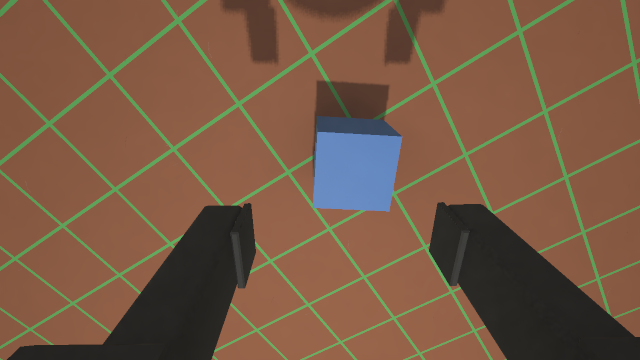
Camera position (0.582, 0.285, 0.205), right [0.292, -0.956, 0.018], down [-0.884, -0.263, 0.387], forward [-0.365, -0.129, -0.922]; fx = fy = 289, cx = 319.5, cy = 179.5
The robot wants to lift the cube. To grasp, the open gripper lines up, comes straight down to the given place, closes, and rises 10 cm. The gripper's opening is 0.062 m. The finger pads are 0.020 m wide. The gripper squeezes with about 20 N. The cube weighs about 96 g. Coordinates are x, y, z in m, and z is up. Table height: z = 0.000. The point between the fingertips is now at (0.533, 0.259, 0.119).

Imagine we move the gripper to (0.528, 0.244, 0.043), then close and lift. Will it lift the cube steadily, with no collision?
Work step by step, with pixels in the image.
Open fingertips: (302, 172) and (405, 172)
Their height above the table: 0.043 m
Way in: clear.
The fingers overlap it by 0.005 m from their tips.
Width at the pads: 0.048 m
Once gripped, the pads press on it head-on.
Weight: about 96 g
Center of mass: (350, 160), 0.001 m horizontally from the middle of where it's gripped
The pads can hold that.
Answer: Yes.

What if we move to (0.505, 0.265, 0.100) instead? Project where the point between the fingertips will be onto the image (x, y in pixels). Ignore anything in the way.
(306, 254)

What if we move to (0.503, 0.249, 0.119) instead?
(343, 297)

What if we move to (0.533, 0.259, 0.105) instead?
(340, 209)

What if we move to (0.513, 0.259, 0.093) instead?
(324, 234)
